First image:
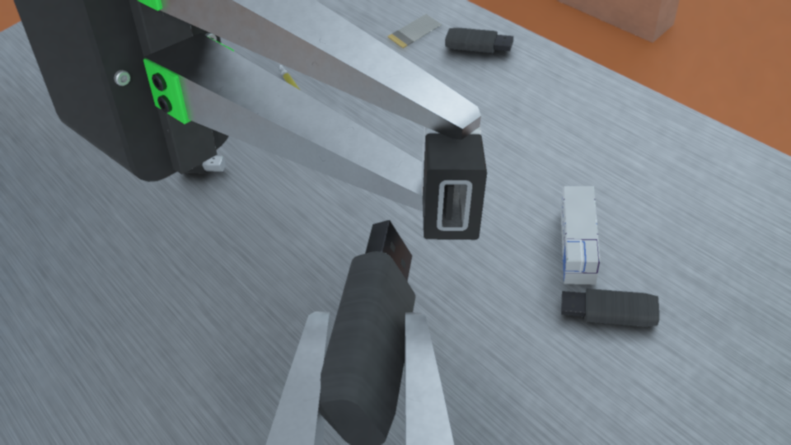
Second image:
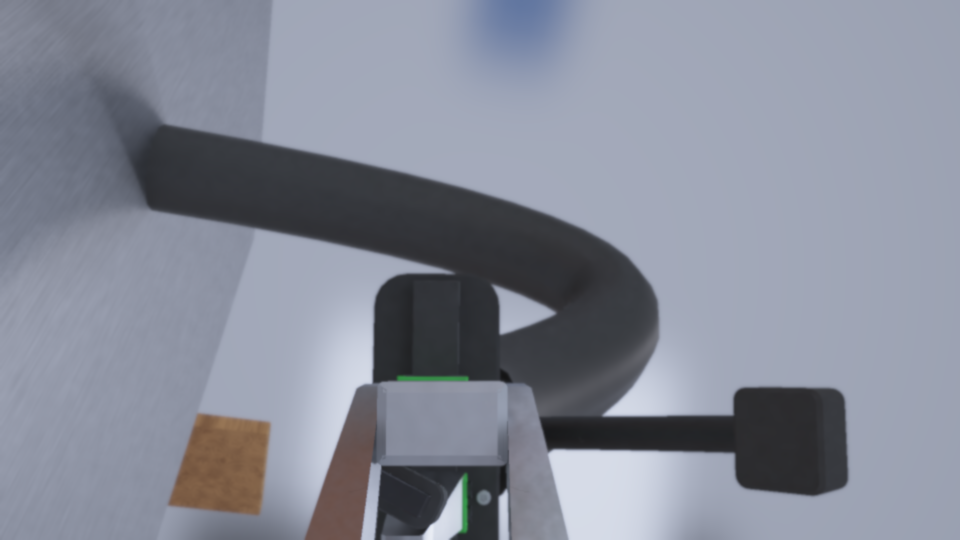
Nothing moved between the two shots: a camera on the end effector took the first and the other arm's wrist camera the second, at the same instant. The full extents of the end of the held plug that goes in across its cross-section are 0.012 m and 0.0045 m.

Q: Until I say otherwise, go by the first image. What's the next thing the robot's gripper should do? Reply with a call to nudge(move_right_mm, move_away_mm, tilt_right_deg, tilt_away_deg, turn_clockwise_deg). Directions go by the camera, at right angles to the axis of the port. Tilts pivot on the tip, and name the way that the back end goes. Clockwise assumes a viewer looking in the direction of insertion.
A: nudge(13.8, -8.8, 8, 0, 27)
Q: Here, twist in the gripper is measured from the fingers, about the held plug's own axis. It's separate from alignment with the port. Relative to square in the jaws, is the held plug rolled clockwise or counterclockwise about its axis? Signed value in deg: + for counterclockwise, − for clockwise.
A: 26.7
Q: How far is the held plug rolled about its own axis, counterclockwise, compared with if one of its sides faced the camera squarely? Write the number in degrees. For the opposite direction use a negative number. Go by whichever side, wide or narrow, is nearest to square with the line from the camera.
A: 35.6
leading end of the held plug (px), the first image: (392, 239)
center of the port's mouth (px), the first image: (454, 206)
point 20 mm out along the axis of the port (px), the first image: (459, 273)
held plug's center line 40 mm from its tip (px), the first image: (359, 389)
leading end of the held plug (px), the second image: (394, 491)
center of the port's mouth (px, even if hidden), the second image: (447, 416)
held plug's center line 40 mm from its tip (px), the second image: (410, 493)
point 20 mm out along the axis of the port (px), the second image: (451, 411)
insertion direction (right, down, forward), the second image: [0.00, -0.13, -0.99]
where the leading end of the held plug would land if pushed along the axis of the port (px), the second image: (393, 491)
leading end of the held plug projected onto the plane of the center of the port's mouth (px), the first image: (392, 237)
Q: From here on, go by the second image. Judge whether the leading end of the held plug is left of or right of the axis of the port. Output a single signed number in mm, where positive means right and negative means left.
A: -10
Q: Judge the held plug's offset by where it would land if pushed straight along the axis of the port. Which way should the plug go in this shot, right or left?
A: It should go right.
